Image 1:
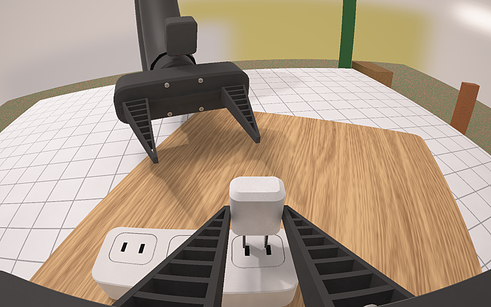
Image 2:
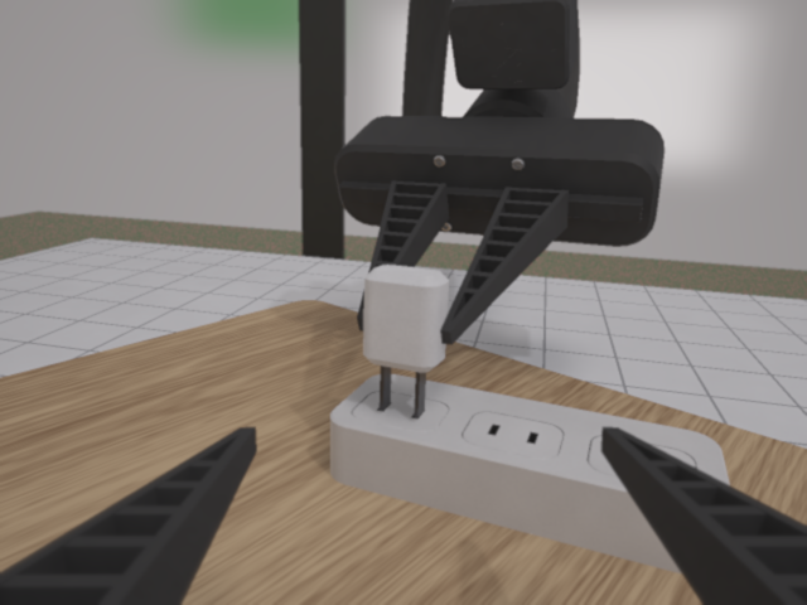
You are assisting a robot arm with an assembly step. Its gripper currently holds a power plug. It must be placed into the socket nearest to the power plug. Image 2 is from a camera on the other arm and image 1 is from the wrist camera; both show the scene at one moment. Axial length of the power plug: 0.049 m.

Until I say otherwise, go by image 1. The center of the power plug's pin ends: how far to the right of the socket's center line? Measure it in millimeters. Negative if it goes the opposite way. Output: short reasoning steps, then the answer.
Tip at [254, 244], socket at [257, 250]
Gap along the axis ≈ 1.7 mm
Pushed straight in, it lands at [254, 245]
Its miss has a component of 3.2 px to the left
Scale that way ≈ 1.67 px/mm
Offset = 3.2 / 1.67 = 1.9 mm
So: -1.9
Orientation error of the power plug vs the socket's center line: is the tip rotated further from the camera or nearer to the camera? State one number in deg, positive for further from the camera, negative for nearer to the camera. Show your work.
If it were straight, the power plug would be seen about 37° from end-on
It's seen about 34° from end-on
Its rear end leans 37 - 34 = 3° nearer to the camera, so its tip points further from the camera
So: 3
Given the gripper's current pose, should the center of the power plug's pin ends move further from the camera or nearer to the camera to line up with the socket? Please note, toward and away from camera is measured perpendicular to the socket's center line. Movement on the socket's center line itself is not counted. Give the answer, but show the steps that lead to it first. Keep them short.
Image 1: tip at [254, 244], socket at [257, 250]
Image 2: tip at [401, 411], socket at [400, 410]
Let g be the gap along the axis, d the offset away from image 1's camera, and s the offset to the right in image 1
s ≈ -1.9 mm
In image 1 it looks 3.8 mm out along the axis: 0.59 g + 0.81 d + 0.01 s = 3.8
In image 2 it looks -0.3 mm out along the axis: 0.89 g - 0.41 d + 0.19 s = -0.3
Solving: g = 1.7 mm, d = 3.5 mm
So: nearer
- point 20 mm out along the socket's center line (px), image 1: [258, 228]
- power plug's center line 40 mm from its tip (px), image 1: [256, 197]
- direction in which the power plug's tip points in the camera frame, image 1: [0.00, 0.82, 0.58]
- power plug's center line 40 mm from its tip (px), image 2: [406, 296]
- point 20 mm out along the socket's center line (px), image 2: [402, 356]
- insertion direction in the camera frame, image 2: [-0.03, 0.96, 0.29]
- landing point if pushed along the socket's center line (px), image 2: [401, 415]
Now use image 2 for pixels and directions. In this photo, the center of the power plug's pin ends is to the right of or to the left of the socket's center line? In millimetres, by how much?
right, 0.3 mm
